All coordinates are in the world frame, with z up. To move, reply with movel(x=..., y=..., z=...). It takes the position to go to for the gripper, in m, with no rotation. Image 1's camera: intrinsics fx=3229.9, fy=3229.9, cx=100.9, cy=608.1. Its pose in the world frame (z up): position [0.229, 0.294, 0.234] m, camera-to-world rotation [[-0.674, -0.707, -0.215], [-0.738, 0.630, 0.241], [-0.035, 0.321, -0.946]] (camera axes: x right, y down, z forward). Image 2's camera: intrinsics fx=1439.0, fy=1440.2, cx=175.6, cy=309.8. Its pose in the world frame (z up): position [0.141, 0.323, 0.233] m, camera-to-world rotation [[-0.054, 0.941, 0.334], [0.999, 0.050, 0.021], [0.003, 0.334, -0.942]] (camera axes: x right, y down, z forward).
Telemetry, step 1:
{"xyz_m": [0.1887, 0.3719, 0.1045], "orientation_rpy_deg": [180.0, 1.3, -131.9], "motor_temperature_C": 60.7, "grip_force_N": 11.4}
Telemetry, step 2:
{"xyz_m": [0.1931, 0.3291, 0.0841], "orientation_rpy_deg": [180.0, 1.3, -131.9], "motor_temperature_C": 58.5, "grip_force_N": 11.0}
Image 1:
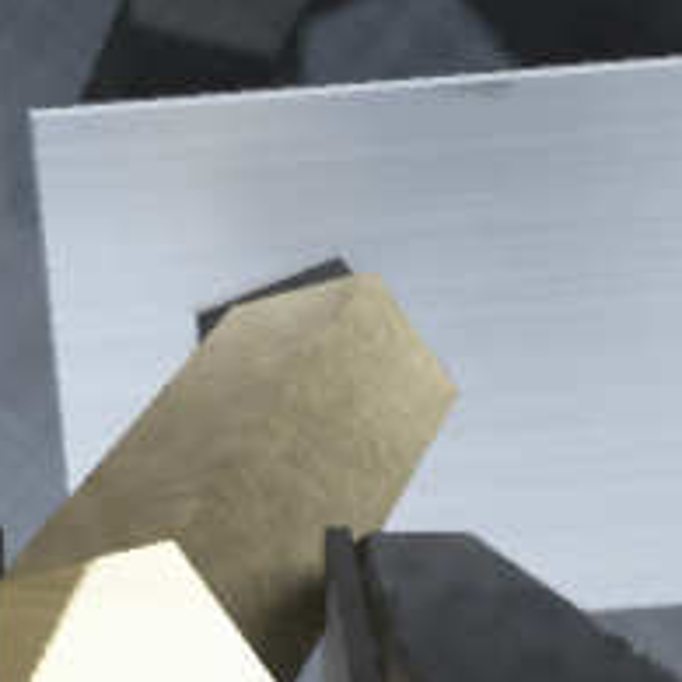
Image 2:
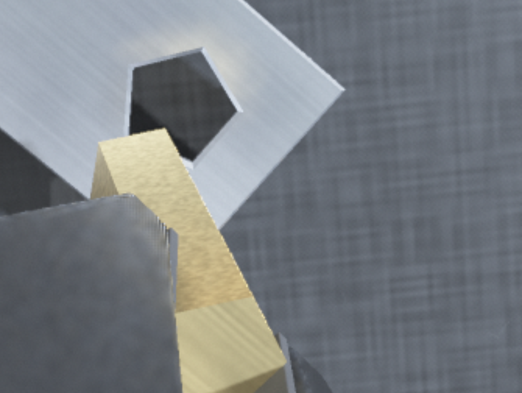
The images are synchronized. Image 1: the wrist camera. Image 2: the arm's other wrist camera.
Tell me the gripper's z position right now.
0.0841 m

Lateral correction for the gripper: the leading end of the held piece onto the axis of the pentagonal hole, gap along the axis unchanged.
movel(x=0.1887, y=0.3342, z=0.0841)

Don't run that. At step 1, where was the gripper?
[0.1887, 0.3719, 0.1045]

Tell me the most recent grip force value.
11.0 N
